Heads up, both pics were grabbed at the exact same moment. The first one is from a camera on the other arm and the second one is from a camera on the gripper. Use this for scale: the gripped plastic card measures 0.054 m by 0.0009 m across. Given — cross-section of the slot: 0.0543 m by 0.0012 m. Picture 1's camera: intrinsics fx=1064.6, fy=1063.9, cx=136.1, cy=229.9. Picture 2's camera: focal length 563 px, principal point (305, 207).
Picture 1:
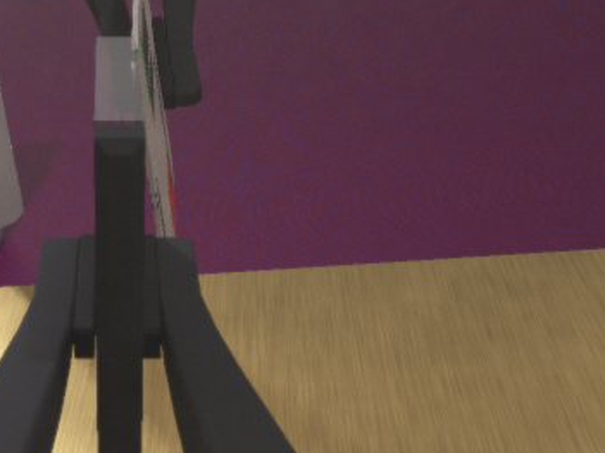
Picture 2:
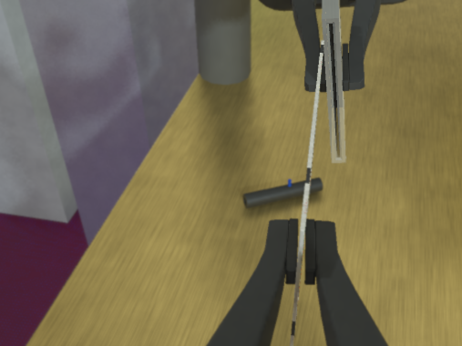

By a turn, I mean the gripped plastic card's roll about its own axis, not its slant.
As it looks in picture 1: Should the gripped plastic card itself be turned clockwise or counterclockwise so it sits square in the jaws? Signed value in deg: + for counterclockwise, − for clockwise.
-3
